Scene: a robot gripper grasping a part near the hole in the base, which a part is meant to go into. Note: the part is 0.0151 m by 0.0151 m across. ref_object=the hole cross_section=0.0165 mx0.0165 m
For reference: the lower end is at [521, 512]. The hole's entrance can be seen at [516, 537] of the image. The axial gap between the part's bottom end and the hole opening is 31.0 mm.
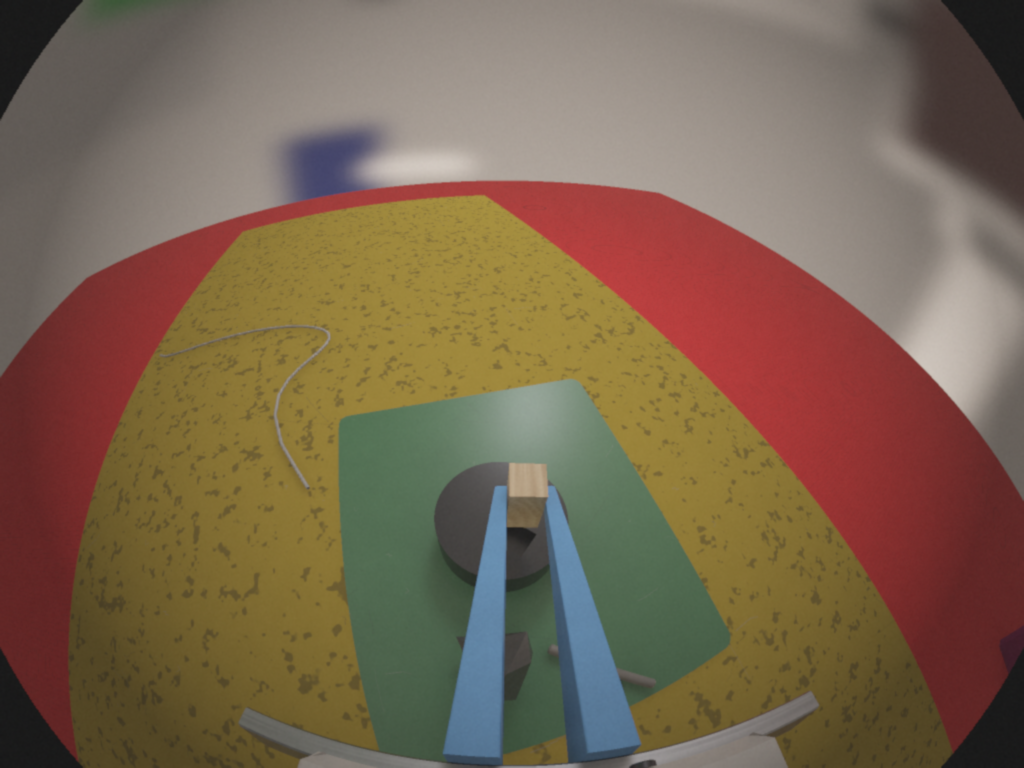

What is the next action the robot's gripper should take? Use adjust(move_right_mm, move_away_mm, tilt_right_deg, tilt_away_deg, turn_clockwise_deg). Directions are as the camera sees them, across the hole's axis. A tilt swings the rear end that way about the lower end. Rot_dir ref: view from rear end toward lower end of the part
adjust(0.3, 0.0, 0, 4, 33)
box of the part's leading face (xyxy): [505, 498, 537, 527]
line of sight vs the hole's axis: 23.9 degrees
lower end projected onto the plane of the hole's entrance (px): [515, 537]
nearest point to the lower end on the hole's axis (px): [521, 512]
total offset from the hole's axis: 0.3 mm
